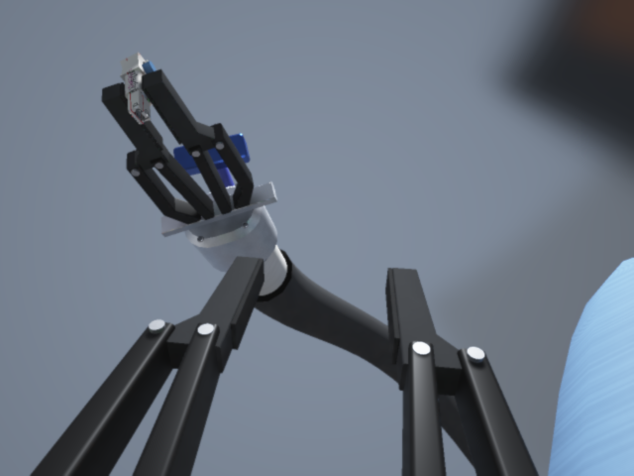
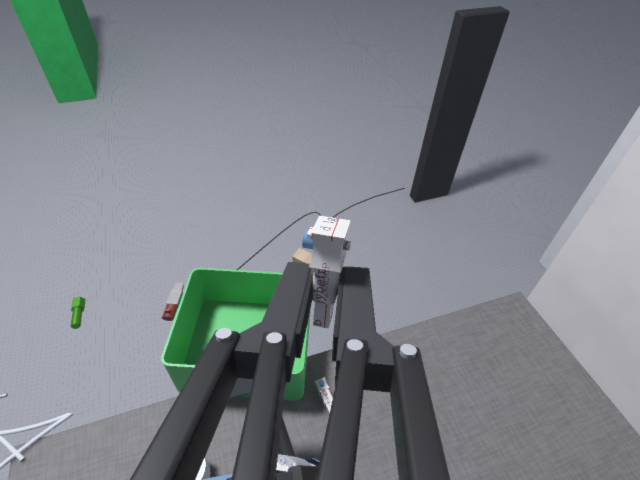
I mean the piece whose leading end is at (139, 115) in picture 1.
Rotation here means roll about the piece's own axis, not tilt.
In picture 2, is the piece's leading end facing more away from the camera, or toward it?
away
